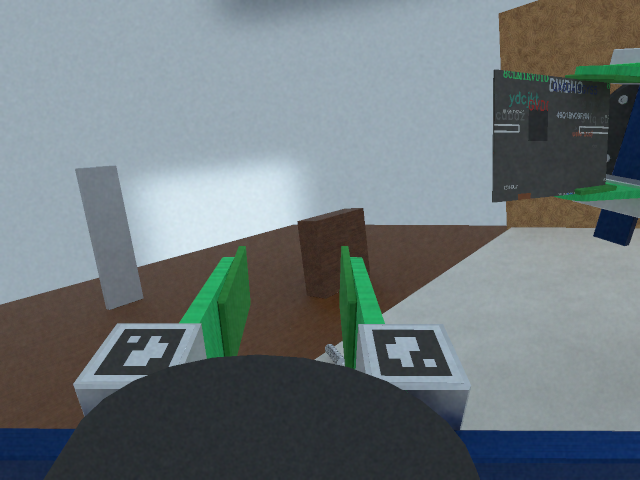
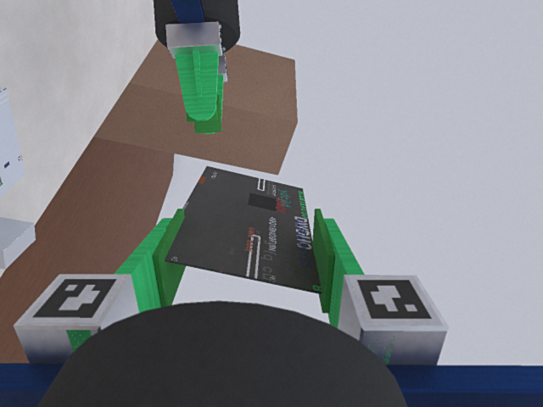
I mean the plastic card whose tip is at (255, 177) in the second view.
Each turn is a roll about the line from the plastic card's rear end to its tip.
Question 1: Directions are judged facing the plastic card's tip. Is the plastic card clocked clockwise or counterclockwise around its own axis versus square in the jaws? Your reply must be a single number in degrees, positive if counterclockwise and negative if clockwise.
14
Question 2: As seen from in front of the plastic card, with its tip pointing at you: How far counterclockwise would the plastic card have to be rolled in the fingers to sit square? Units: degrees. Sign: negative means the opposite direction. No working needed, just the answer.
-14
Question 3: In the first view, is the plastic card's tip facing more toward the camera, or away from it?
toward
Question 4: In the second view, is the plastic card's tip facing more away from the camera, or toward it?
away
